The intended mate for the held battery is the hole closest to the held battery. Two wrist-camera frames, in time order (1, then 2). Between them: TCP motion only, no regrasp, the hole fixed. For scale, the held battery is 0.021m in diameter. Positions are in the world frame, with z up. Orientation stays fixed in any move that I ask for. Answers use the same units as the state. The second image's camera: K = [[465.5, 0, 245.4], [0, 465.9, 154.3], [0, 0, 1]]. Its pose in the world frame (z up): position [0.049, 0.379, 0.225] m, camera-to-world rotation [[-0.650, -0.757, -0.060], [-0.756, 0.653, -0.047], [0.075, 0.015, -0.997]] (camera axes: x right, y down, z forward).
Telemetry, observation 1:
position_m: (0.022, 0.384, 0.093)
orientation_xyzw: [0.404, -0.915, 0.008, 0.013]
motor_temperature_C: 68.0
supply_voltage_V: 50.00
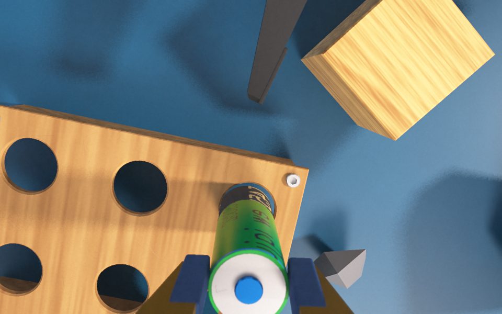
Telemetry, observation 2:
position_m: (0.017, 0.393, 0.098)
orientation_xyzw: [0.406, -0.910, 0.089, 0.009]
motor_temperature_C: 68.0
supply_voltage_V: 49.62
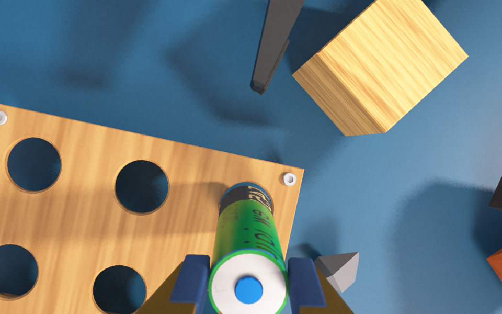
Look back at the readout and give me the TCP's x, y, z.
(0.017, 0.393, 0.098)
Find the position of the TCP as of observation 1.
(0.022, 0.384, 0.093)
